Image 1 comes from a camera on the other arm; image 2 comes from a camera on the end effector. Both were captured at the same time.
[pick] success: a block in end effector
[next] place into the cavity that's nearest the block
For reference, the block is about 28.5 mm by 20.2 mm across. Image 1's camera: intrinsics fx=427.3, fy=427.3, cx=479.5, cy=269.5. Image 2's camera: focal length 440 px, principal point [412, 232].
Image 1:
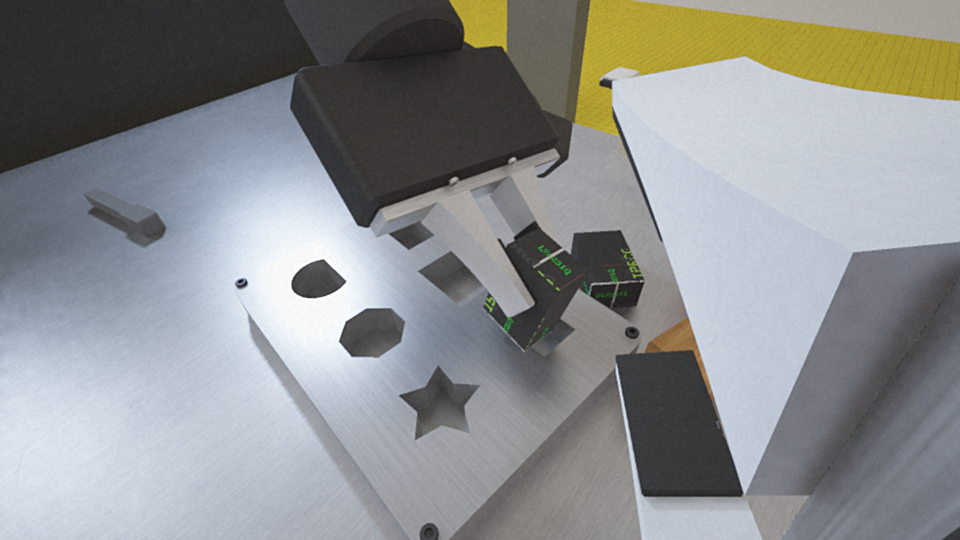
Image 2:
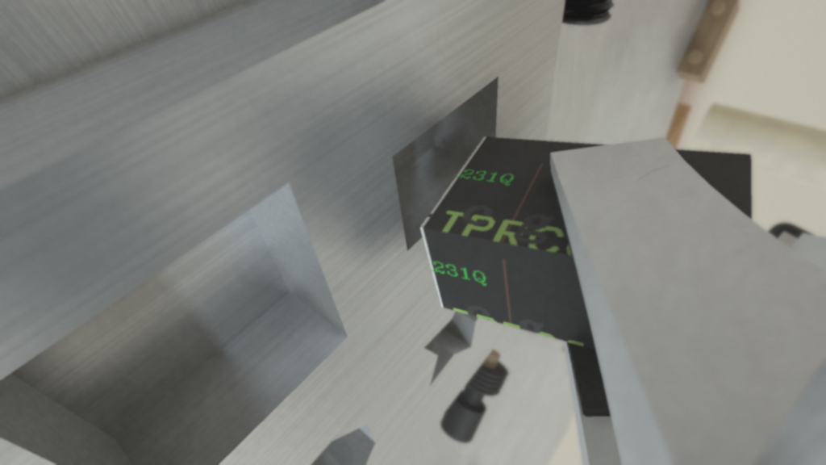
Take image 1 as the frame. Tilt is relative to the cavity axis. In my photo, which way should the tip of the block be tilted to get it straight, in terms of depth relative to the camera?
Toward the camera
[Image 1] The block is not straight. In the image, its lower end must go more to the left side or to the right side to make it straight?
right
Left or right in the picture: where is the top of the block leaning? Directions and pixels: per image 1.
Right
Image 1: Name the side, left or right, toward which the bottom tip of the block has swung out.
left
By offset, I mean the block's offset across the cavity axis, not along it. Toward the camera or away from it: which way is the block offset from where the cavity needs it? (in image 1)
Toward
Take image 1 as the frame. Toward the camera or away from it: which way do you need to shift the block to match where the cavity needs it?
Away
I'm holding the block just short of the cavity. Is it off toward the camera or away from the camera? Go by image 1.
It's off toward the camera.
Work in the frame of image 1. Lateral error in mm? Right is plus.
-9 mm
